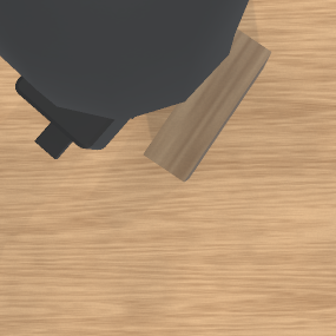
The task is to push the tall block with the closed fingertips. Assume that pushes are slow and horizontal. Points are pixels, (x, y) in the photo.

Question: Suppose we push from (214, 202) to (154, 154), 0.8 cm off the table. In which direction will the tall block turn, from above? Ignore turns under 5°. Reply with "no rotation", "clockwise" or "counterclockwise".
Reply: clockwise

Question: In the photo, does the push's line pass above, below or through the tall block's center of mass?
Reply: Below it

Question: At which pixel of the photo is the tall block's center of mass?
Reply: (208, 108)

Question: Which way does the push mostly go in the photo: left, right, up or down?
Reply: left
